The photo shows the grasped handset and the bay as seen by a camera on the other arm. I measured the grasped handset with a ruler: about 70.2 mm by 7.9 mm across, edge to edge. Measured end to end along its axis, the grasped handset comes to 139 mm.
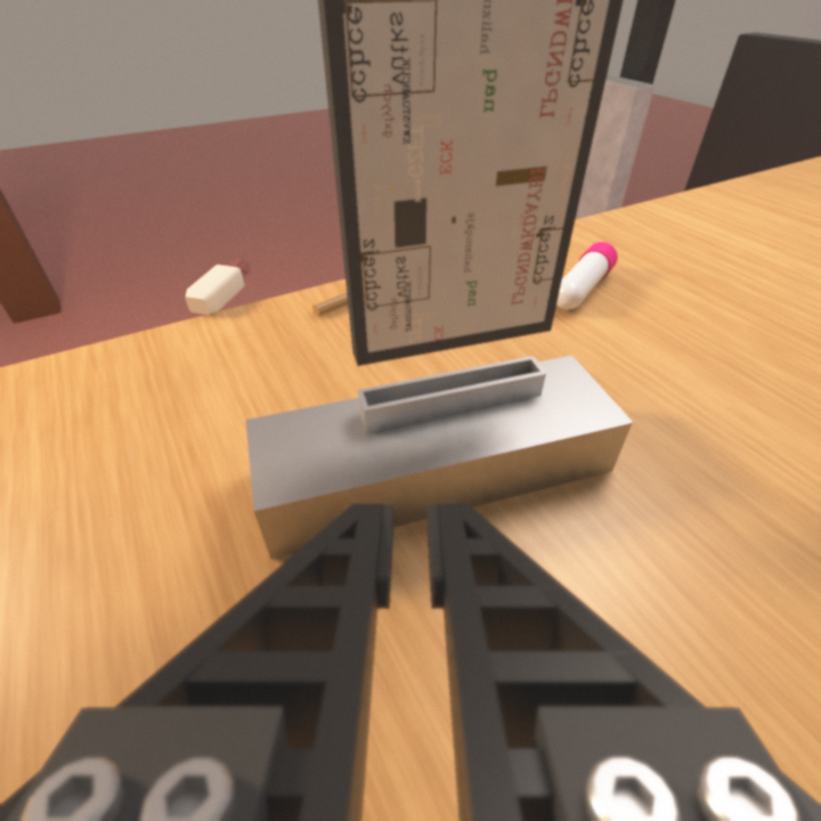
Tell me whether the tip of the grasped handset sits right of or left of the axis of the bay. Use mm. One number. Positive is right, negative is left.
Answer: -0.8
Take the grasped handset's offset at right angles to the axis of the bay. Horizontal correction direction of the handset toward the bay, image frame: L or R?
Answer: R
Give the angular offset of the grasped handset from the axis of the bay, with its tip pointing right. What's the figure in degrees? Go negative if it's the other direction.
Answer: 0.0
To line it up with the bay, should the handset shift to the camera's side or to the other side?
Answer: the other side
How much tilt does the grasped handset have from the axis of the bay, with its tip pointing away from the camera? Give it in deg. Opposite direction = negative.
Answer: 0.0
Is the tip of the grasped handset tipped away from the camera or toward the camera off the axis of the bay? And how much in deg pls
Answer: 0.0°
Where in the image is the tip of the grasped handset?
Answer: (454, 341)
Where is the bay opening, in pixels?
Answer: (453, 381)
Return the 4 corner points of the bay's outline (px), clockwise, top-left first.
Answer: (362, 391), (531, 359), (541, 371), (367, 406)
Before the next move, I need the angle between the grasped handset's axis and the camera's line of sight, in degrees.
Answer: 55.3°
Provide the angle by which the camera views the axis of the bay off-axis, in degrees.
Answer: 50.9°
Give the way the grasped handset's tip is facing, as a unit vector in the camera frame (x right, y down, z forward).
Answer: [0.00, 0.74, 0.68]
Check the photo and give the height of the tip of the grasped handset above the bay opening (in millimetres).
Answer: 24.7 mm
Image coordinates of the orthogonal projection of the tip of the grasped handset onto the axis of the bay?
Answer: (457, 328)
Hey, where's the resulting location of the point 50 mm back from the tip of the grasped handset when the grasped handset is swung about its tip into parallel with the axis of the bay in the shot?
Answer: (464, 193)
